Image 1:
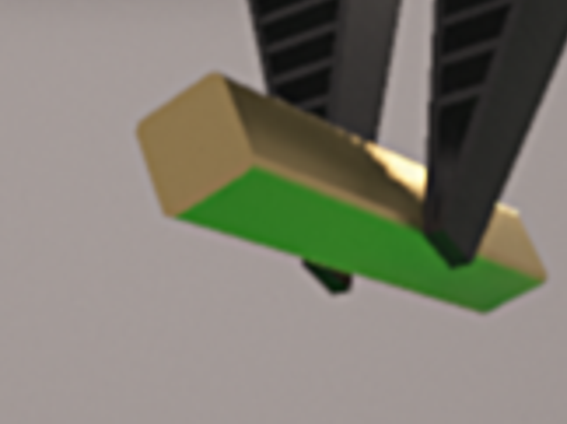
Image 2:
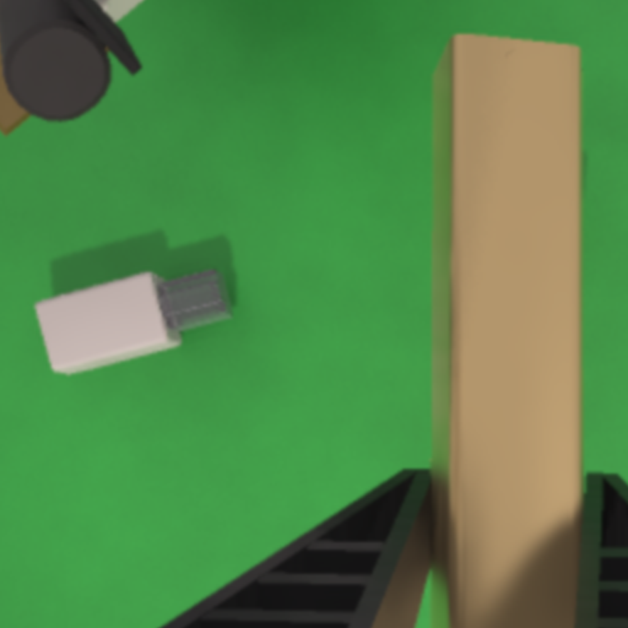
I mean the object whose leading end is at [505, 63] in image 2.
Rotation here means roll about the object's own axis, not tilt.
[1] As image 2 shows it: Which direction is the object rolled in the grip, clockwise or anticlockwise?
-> clockwise

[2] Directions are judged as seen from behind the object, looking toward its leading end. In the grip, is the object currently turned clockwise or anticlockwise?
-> clockwise

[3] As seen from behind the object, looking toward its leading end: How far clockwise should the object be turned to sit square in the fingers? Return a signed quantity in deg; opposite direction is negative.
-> -16
